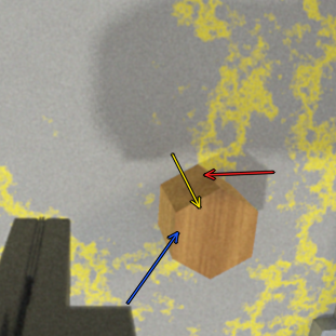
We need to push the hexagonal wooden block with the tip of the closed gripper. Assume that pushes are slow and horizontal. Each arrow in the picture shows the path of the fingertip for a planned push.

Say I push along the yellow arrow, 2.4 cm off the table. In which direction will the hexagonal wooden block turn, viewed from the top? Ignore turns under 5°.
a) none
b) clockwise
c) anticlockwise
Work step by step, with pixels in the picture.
The push goes from (172, 154) to (199, 207).
In the picture, it goes mostly down.
The center of mass is at (204, 218). Projected to the push's height, it's at (207, 223).
The push's line passes through the center of mass.
Pushing down, through the center of mass, slides it with almost no turn.
Answer: a
